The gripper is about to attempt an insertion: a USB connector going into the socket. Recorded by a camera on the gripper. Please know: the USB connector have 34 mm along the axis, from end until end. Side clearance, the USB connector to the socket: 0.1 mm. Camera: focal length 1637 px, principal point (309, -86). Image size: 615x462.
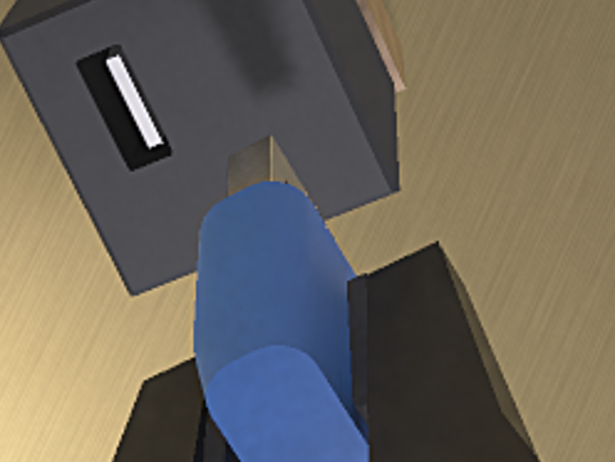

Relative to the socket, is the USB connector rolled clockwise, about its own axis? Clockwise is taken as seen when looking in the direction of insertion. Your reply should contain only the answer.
no

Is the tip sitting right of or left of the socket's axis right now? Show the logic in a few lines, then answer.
Tip at (281, 198), socket at (124, 108)
Gap along the axis ≈ 11.8 mm
Pushed straight in, it lands at (287, 146)
Its miss has a component of 167.5 px right
Scale that way ≈ 10.5 px/mm
Offset = 167.5 / 10.5 = 16.0 mm
=> right

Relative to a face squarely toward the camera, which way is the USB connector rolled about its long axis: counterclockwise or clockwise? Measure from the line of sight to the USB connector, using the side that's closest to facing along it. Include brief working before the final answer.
Across its tip, its midline runs from (259, 209) to (304, 187)
Square to the camera, that would run from (256, 199) to (307, 197)
So it's rolled about 27° counterclockwise
=> counterclockwise

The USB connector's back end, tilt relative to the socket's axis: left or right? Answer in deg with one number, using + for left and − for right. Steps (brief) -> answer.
Tip at (281, 198)
30 mm back along its center line: (288, 395)
If it were straight, that would be at (261, 377)
The difference has a component of 31.7 px right
At about 14.1 px/mm, that's 31.7 / 14.1 = 2.2 mm
Its back end leans asin(2.2 / 30) = 4° that way, so its tip points left
=> -4

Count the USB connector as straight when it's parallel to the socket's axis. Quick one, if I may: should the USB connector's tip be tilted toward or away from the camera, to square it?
Away

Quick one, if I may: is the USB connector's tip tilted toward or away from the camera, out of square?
Toward
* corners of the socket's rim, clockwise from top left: (74, 61), (119, 42), (174, 154), (129, 172)
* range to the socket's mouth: 15.8 cm
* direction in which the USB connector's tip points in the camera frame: [-0.03, -0.30, 0.95]
